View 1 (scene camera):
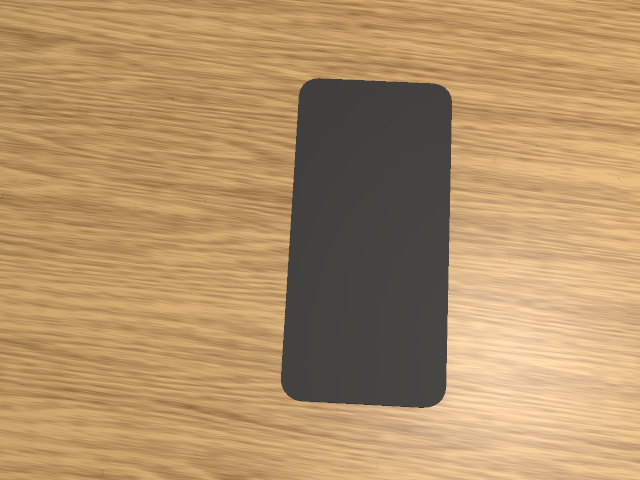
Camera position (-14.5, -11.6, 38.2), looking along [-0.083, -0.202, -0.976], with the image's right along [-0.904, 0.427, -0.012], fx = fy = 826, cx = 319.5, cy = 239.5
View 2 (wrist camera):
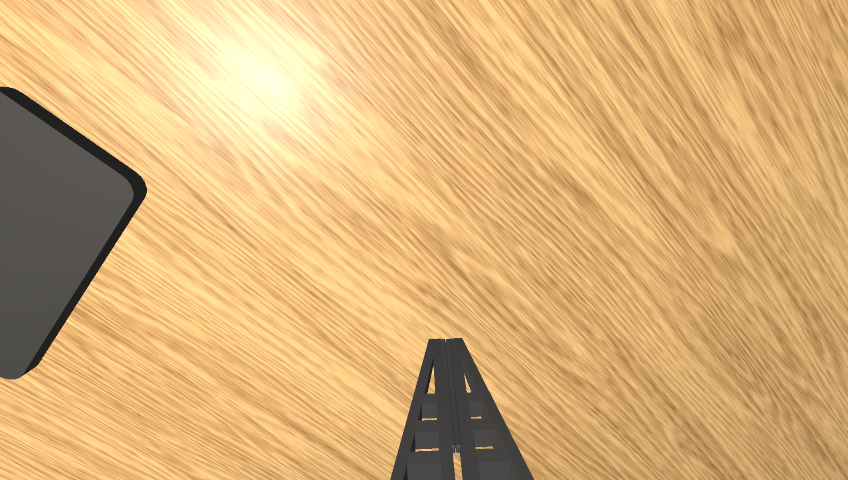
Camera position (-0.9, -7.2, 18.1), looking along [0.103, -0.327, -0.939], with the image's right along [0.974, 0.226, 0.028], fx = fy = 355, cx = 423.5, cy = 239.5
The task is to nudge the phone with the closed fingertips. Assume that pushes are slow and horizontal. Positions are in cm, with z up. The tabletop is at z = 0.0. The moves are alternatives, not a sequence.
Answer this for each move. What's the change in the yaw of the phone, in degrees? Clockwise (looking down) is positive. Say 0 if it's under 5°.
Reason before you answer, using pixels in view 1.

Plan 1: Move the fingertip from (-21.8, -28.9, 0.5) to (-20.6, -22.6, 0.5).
Center of mass: (369, 237)
Path: (314, 36) to (347, 154)
Looking along the push, its line passes 0.1 cm left of the center of mass.
That leaves almost no lever to turn it.
Answer: 0

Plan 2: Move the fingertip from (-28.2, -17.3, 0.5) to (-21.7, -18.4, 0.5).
Center of mass: (369, 237)
Path: (539, 186) to (406, 224)
Looking along the push, its line passes 0.1 cm right of the center of mass.
That leaves almost no lever to turn it.
Answer: 0

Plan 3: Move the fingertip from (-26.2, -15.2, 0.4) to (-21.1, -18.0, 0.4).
Center of mass: (369, 237)
Path: (524, 244) to (399, 237)
Looking along the push, its line passes 0.1 cm right of the center of mass.
That leaves almost no lever to turn it.
Answer: 0
